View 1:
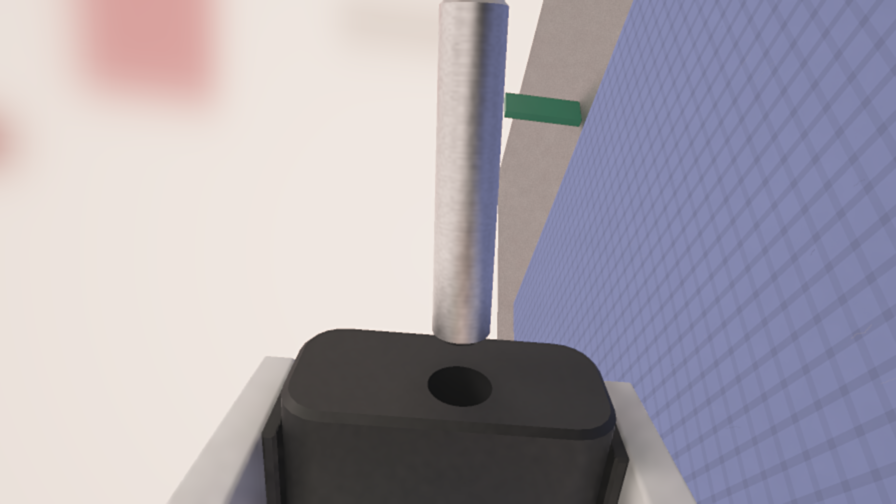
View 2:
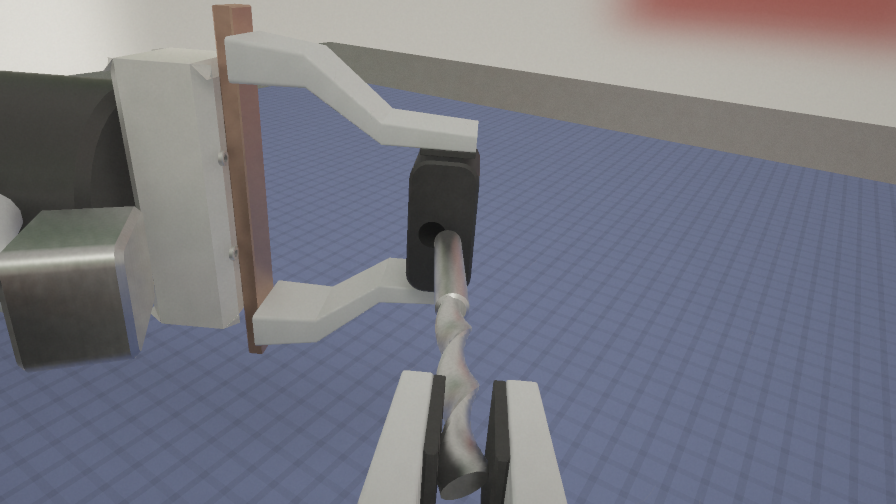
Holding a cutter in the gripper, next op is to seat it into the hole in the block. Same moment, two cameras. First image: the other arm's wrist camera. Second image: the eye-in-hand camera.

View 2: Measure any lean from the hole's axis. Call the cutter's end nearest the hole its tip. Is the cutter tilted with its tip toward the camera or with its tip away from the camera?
It's tilted 3° with its tip away from the camera.
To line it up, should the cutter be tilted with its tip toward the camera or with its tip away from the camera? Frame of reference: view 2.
Tilt it 3° with its tip toward the camera.
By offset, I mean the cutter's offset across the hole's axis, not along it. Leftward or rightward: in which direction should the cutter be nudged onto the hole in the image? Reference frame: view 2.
Leftward
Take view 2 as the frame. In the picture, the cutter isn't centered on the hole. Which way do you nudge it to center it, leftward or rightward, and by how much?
Leftward, 5.2 mm
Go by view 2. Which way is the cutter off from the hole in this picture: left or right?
right
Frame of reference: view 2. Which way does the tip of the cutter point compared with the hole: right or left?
Left
